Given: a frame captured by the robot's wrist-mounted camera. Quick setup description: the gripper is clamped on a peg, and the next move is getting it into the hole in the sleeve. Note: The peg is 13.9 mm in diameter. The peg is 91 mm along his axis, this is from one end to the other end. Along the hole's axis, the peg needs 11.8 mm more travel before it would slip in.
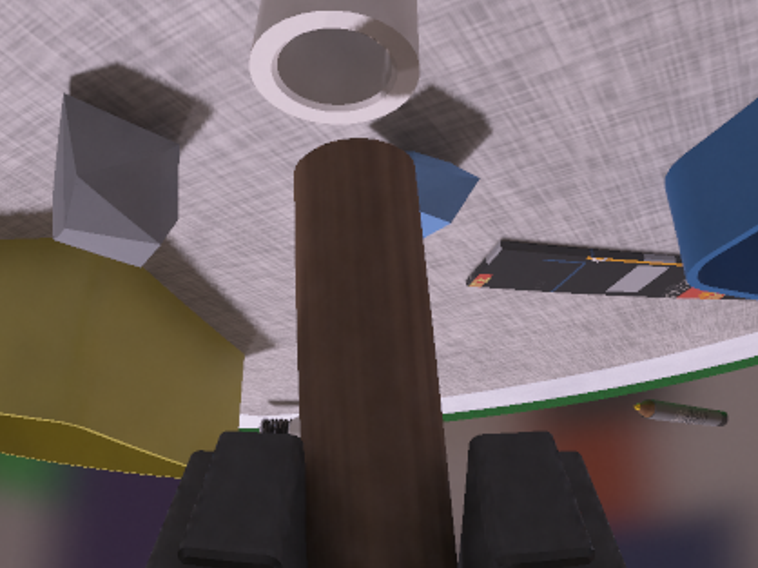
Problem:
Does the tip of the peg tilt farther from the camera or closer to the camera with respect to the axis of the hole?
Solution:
closer
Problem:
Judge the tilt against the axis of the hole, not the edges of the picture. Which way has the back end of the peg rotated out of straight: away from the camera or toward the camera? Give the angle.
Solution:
Away from the camera, 2°
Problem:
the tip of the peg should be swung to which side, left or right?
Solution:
right
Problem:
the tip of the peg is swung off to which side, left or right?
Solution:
left
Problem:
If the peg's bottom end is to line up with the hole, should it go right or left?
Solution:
left
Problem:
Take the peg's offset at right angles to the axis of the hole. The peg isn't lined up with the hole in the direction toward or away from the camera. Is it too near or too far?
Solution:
Too far
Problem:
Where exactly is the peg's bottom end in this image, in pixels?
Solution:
(354, 166)
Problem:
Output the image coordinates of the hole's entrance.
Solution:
(334, 72)
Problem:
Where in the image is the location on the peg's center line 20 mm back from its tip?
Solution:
(365, 335)
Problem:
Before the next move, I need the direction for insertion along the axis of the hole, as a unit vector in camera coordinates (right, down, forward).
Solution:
[0.00, -0.81, 0.58]
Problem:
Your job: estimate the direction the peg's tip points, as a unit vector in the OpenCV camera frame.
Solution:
[-0.08, -0.84, 0.54]
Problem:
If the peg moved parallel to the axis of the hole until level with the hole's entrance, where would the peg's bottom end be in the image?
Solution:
(357, 88)
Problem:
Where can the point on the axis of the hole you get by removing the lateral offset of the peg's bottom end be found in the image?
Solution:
(329, 152)
